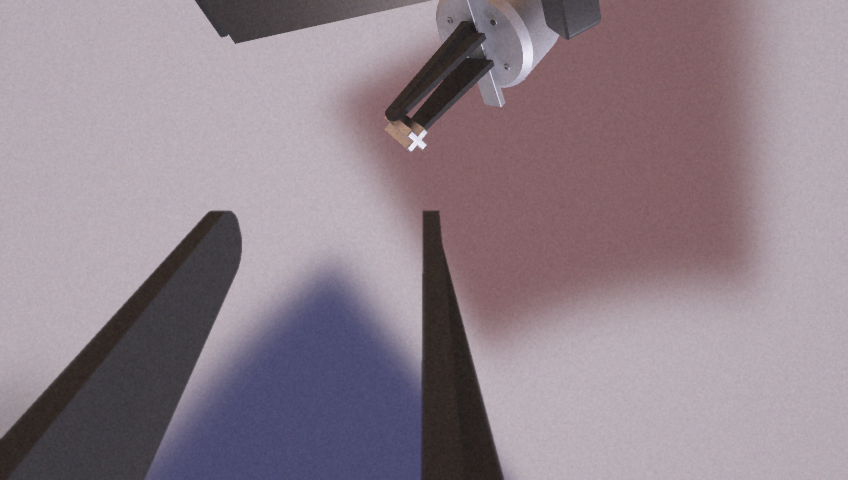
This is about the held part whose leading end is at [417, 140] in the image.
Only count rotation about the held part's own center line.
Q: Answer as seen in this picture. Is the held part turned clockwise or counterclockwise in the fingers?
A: counterclockwise
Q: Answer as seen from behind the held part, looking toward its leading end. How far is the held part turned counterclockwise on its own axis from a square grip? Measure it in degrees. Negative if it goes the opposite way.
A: -18
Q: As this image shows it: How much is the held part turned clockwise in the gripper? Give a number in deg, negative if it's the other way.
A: -18
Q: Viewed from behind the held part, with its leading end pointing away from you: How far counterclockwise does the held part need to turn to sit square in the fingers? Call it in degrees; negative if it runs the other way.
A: +18
